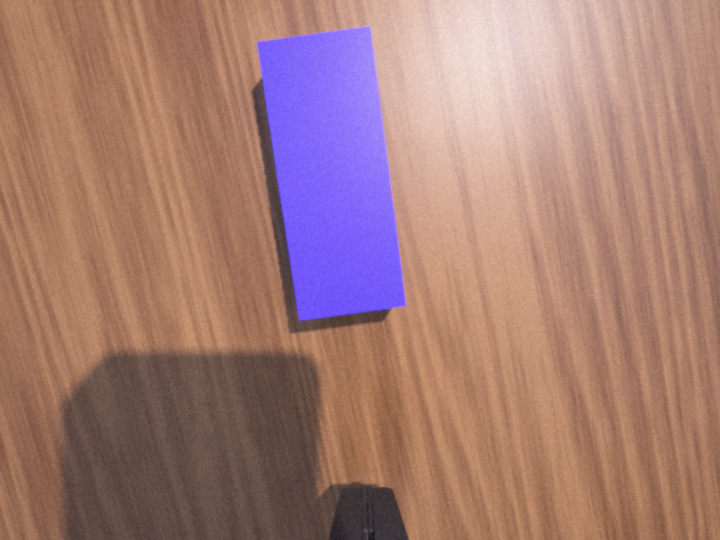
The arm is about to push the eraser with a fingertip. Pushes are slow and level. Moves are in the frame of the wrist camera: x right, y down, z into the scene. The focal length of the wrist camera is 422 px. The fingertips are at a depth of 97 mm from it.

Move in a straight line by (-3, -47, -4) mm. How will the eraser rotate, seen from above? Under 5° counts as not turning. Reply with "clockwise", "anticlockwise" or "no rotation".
no rotation

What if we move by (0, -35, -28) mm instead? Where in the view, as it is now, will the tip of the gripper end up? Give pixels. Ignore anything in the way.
(369, 375)

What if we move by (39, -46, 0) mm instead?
(536, 294)

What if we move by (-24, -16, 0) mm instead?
(260, 426)
